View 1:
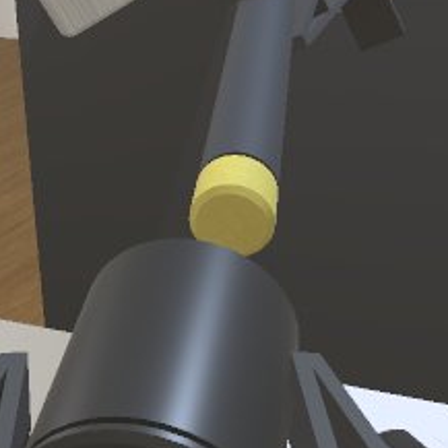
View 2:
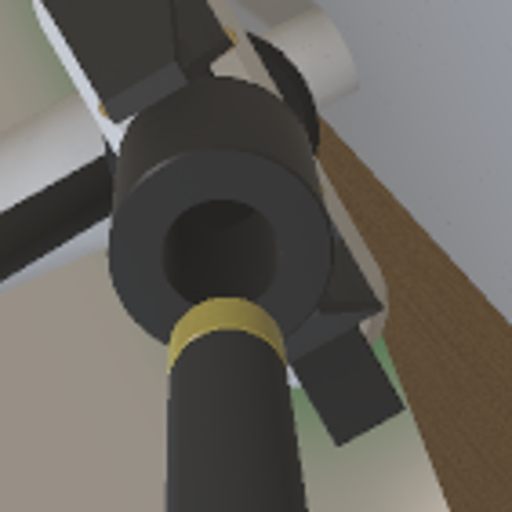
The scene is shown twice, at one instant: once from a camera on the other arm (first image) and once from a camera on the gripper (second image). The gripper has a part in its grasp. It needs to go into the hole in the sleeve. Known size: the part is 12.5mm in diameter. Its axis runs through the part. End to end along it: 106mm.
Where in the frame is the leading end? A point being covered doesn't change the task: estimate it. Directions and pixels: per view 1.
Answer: [231, 225]

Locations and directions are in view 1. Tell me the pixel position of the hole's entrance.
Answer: [190, 325]

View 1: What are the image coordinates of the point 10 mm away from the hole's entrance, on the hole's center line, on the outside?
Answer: [202, 278]

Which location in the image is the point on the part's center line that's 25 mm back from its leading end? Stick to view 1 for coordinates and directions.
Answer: [244, 143]

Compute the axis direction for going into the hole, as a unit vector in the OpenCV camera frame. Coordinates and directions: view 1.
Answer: [-0.21, 0.46, -0.86]

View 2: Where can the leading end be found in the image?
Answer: [226, 348]

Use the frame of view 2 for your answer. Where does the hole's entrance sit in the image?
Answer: [221, 255]

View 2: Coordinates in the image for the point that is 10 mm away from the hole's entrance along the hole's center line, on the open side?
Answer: [223, 286]

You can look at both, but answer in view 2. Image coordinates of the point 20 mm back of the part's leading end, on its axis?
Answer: [230, 420]

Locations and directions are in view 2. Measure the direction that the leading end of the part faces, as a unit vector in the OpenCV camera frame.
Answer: [0.01, -0.32, 0.95]

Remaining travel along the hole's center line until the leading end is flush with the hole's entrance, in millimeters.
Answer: 21.8 mm

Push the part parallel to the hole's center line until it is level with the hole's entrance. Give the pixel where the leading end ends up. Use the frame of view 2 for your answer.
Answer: [221, 276]

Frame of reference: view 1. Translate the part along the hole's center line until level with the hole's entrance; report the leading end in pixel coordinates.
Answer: [209, 320]

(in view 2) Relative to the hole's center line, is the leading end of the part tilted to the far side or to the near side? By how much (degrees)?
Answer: 3° to the far side

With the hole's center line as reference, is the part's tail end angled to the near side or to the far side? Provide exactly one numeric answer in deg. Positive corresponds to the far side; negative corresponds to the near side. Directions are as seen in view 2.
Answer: -3

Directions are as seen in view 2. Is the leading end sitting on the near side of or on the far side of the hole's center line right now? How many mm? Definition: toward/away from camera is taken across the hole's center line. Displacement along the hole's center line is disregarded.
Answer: 2.6 mm to the far side
